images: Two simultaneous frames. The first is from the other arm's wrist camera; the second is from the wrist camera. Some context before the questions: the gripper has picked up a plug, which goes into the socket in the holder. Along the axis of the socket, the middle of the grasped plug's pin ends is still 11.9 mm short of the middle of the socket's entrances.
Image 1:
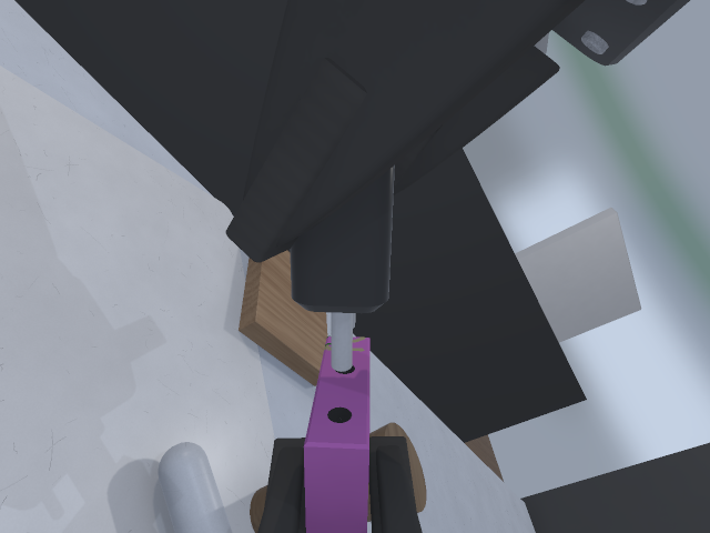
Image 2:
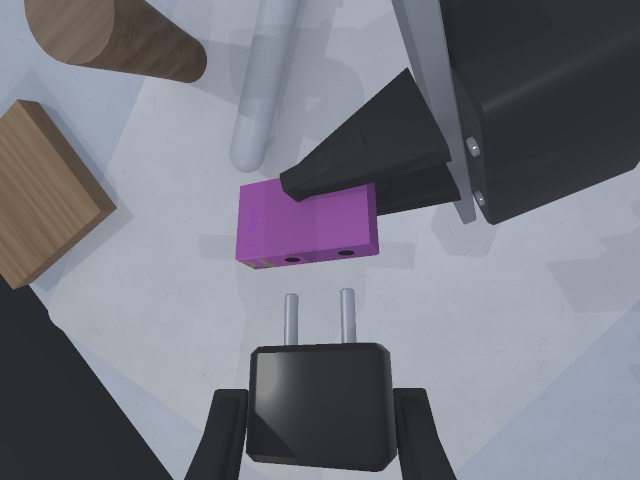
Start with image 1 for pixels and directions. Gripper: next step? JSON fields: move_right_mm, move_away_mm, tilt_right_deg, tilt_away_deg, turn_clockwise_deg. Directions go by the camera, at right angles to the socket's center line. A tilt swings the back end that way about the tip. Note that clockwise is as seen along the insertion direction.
{"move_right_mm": -0.4, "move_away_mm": 0.0, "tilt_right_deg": 0, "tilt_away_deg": 0, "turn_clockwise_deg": 0}

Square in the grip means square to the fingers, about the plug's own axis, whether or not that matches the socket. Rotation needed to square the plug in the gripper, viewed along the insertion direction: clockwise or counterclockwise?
Clockwise

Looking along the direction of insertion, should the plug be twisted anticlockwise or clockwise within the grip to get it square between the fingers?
clockwise
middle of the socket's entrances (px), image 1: (342, 389)
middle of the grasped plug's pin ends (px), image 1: (344, 345)
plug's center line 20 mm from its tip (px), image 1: (345, 263)
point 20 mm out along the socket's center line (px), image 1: (342, 313)
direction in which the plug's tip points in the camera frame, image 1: [-0.01, 0.95, 0.31]
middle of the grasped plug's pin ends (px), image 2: (318, 291)
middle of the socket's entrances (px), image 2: (318, 256)
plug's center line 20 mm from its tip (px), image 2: (319, 357)
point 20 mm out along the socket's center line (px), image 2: (319, 317)
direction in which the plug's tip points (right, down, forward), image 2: [-0.01, -0.94, 0.34]
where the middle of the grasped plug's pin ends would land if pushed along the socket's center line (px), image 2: (318, 256)
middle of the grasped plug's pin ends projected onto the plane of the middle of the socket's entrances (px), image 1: (343, 389)
